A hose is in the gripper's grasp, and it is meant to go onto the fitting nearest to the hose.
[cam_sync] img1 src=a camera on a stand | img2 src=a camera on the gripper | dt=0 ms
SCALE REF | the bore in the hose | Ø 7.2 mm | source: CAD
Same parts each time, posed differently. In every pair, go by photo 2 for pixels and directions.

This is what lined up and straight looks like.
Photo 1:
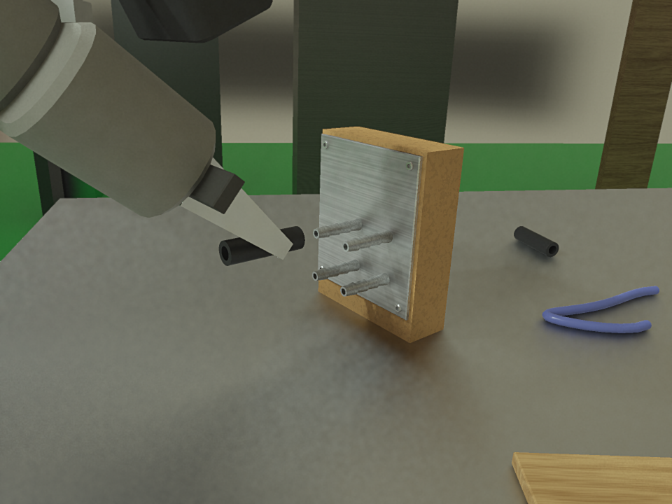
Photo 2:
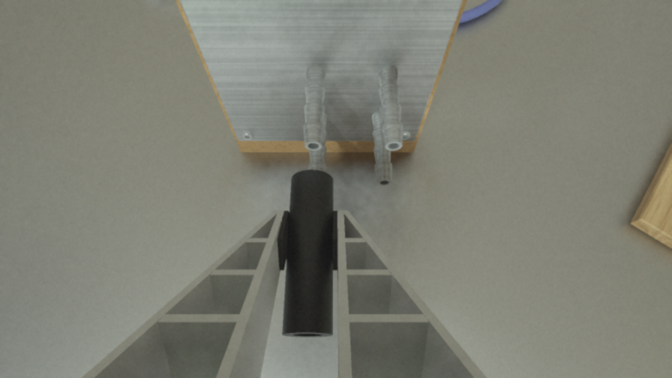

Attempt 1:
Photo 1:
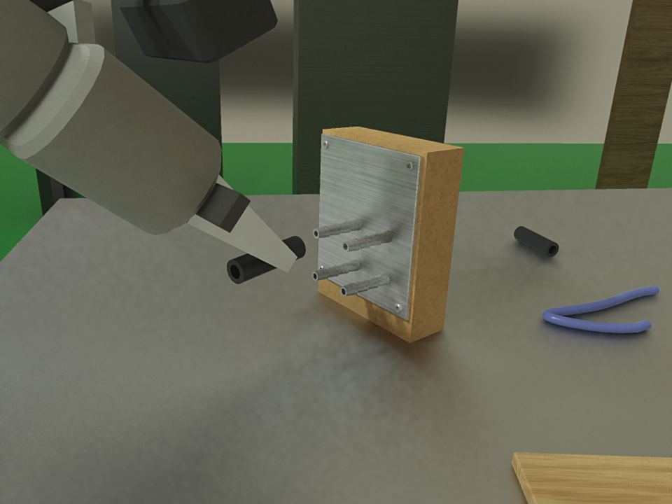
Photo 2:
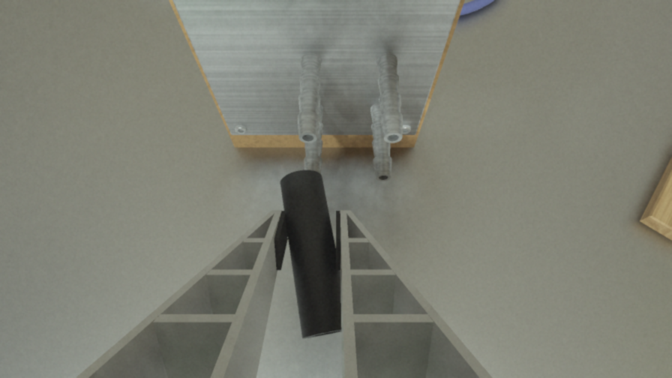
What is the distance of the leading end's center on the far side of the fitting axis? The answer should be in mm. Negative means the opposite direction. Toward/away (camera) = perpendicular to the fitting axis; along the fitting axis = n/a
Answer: 6.2
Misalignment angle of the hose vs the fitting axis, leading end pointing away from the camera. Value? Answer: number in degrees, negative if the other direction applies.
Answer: -2
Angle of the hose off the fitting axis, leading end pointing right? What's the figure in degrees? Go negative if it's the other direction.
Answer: -11
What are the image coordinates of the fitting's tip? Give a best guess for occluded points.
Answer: (308, 138)
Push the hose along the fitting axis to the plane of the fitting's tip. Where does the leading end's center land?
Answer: (302, 149)

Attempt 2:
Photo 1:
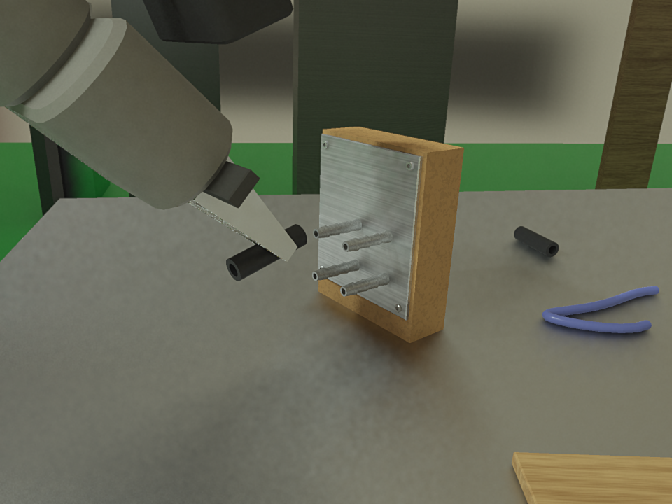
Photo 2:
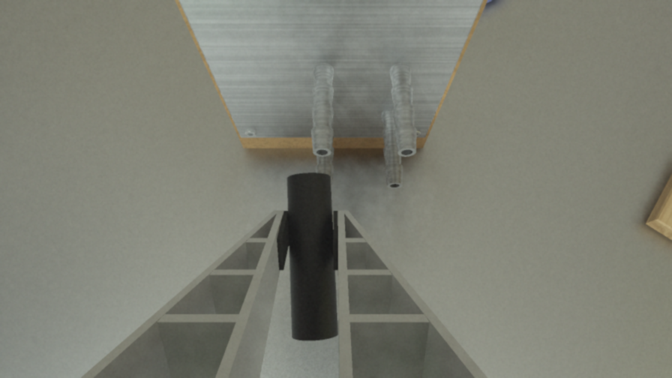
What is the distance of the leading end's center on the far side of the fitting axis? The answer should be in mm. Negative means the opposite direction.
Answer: 0.3
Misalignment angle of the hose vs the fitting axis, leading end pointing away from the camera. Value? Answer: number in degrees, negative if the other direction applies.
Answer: -14
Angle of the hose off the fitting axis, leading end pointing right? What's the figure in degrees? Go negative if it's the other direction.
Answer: -4
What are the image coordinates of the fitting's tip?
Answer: (322, 152)
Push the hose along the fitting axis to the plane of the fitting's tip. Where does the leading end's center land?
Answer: (309, 152)
